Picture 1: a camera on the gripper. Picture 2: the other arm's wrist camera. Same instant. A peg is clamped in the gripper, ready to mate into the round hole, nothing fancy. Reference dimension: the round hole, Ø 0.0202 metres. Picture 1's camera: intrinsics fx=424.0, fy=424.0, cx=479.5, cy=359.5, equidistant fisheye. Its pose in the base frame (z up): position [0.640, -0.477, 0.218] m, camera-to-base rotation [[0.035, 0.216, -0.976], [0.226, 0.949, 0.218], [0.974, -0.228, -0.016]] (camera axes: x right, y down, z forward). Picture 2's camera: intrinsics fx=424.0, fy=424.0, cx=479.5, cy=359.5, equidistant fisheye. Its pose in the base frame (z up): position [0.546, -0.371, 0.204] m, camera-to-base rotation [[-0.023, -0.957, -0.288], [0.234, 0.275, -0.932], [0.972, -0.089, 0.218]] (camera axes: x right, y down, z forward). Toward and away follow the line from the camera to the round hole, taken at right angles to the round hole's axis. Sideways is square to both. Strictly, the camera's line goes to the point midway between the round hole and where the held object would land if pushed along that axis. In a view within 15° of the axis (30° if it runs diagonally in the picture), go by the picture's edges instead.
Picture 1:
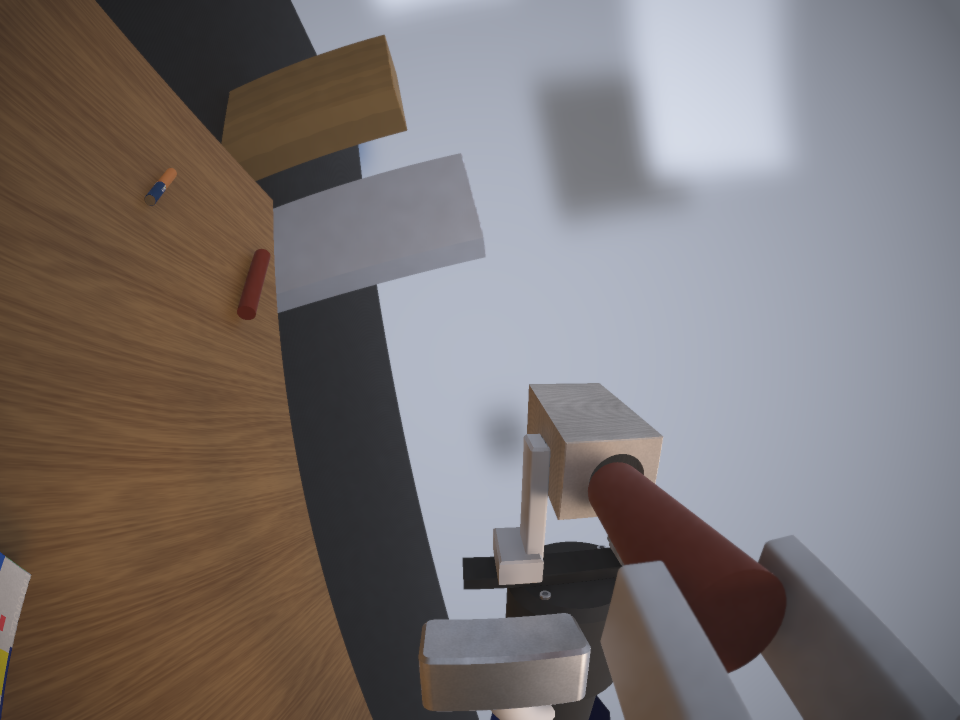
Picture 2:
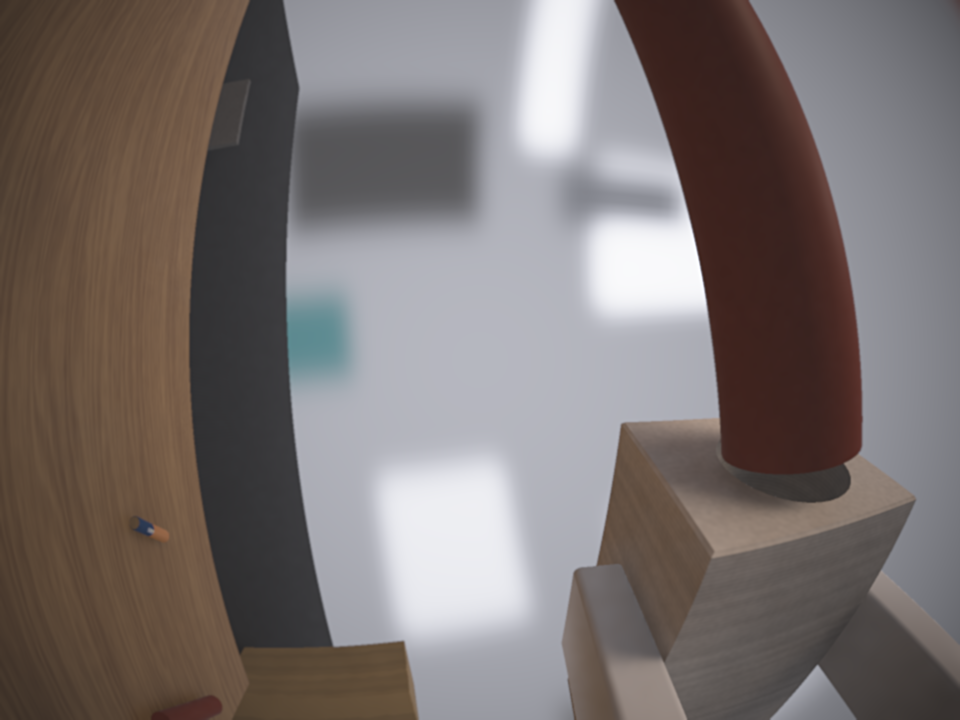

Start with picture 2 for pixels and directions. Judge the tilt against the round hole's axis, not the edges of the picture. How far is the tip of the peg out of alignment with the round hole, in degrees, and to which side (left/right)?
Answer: 17.2 degrees, right

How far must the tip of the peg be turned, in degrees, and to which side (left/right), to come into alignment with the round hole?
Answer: 17.2 degrees, left

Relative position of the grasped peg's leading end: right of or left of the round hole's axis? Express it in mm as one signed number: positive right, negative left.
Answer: 0

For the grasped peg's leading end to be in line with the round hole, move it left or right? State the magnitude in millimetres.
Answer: 0 mm

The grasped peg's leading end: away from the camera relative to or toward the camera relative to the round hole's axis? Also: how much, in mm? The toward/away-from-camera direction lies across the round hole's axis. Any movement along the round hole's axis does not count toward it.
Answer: Toward, 2 mm

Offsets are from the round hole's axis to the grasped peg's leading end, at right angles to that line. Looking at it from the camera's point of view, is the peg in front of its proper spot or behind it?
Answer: front

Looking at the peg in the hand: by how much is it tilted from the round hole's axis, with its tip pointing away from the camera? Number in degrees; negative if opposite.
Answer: -4.2
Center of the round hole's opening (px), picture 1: (617, 480)
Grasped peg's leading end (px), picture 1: (615, 490)
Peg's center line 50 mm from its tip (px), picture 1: (662, 543)
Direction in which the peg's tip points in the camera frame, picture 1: [0.10, 0.05, 0.99]
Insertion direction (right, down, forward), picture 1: [-0.06, -0.21, 0.98]
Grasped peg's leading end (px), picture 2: (791, 447)
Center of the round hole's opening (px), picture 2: (784, 460)
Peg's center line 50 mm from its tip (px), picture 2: (713, 69)
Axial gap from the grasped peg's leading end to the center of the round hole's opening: 3 mm
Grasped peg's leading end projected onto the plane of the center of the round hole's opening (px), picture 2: (785, 468)
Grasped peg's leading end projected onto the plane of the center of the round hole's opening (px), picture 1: (612, 485)
